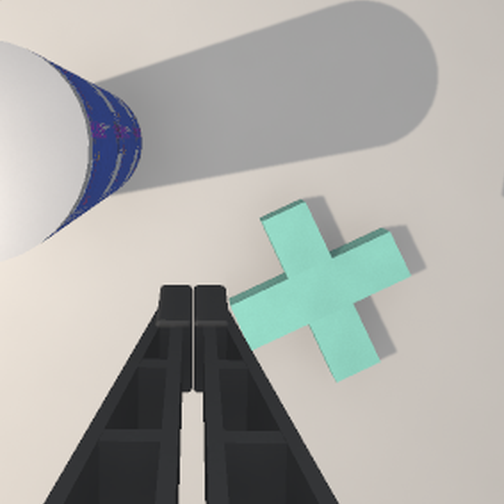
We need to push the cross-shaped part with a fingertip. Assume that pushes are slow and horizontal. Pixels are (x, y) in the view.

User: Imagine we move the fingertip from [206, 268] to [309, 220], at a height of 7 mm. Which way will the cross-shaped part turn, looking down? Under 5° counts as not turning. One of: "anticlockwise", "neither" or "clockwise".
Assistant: clockwise
